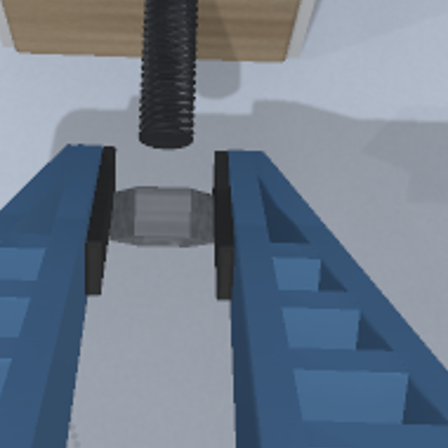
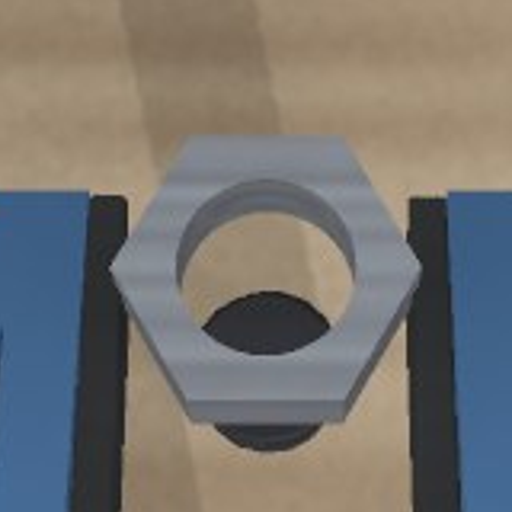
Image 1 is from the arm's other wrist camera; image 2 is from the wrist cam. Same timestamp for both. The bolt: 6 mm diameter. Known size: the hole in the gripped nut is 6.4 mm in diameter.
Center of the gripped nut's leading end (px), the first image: (163,193)
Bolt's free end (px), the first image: (165,140)
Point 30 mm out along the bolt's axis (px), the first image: (154,435)
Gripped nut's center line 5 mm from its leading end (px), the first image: (162,240)
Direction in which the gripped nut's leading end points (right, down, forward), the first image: [0.03, -0.98, 0.19]
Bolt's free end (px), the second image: (266,366)
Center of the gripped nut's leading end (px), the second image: (267,296)
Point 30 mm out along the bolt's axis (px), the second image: (263,324)
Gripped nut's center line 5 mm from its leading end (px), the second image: (265,267)
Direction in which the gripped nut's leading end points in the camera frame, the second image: [0.00, 0.25, 0.97]
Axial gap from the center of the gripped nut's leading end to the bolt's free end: 5.0 mm
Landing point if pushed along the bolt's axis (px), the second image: (268,305)
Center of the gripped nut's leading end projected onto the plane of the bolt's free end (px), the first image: (165,148)

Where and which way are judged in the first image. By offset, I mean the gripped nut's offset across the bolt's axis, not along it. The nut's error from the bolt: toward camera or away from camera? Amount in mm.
Away from camera, 2.4 mm.

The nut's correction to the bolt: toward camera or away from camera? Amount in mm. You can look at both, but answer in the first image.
Toward camera, 2.4 mm.

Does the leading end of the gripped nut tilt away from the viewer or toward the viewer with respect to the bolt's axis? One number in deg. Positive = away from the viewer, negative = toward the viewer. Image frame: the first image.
-8.5

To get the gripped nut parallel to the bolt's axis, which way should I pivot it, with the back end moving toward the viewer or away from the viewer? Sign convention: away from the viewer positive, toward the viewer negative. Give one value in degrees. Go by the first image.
-8.5

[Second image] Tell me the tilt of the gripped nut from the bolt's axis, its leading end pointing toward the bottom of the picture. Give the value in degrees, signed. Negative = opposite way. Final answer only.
8.5

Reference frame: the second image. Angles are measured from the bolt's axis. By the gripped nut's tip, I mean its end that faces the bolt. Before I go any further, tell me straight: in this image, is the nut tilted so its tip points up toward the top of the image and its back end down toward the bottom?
No
